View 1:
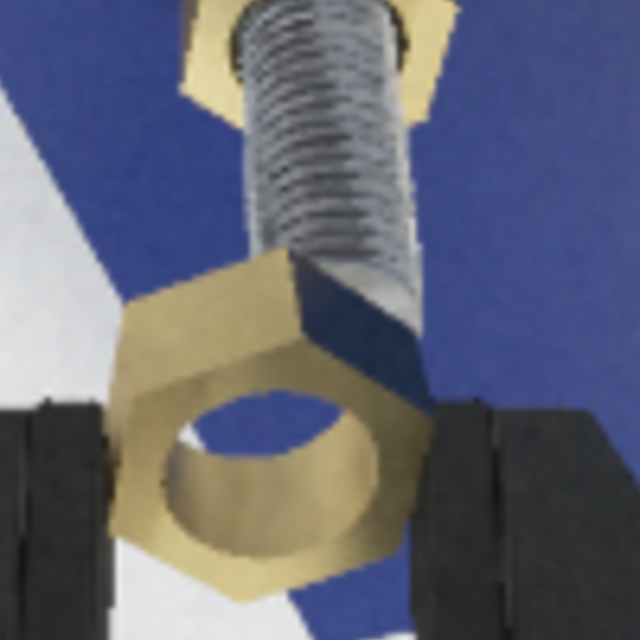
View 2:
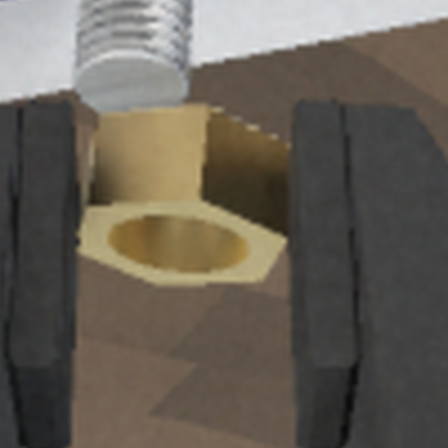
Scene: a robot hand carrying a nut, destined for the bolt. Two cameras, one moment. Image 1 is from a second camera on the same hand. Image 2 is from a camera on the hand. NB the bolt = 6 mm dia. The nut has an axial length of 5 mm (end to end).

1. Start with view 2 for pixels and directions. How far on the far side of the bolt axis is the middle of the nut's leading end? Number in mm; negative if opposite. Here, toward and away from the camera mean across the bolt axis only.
0.7

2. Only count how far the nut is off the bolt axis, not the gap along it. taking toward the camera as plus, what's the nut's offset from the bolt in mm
-0.7 mm

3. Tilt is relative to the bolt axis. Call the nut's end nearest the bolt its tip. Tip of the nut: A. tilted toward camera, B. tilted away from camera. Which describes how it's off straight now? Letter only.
A
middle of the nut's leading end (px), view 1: [255, 378]
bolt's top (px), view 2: [130, 88]

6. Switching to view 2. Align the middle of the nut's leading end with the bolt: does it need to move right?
no

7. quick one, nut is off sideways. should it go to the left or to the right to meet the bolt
to the left
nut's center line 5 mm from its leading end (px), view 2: [178, 243]

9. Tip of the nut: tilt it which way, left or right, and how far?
3° to the left

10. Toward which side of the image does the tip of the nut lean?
Right
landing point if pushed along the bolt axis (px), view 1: [252, 311]
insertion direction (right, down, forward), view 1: [-0.03, -0.76, 0.65]
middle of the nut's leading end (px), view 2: [188, 151]
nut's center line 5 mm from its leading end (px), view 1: [270, 475]
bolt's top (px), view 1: [339, 326]
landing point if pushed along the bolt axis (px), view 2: [190, 99]
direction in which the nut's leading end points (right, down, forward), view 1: [-0.10, -0.66, 0.74]
